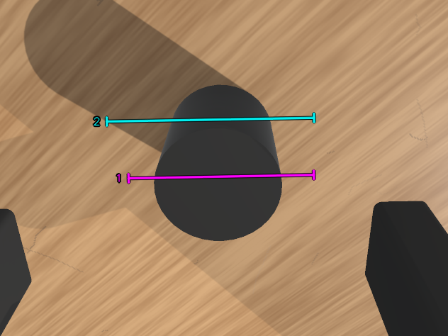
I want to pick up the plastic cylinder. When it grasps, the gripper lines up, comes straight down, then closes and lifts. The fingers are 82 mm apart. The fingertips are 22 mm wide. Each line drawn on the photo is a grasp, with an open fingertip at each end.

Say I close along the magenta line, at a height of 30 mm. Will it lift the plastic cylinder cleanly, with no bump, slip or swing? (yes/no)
yes
